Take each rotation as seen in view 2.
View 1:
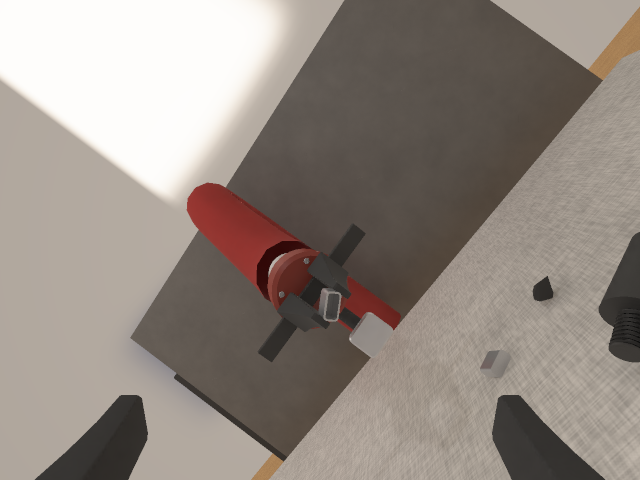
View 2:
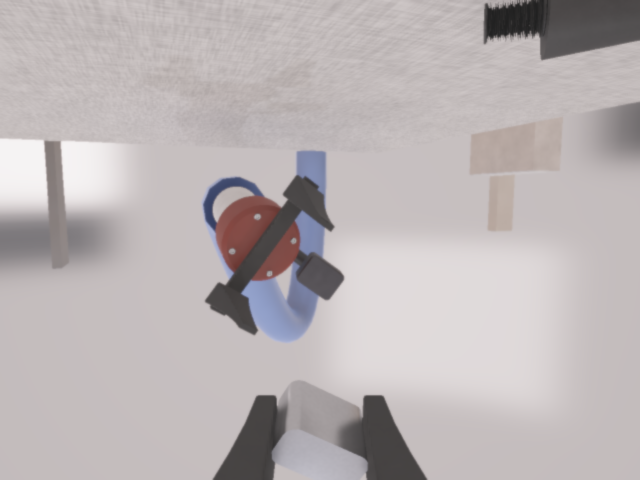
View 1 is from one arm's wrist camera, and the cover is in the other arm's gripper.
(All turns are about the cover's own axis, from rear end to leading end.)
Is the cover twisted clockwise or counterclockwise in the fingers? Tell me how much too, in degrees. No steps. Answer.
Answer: Clockwise, 30°

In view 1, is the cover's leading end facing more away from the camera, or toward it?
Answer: Toward
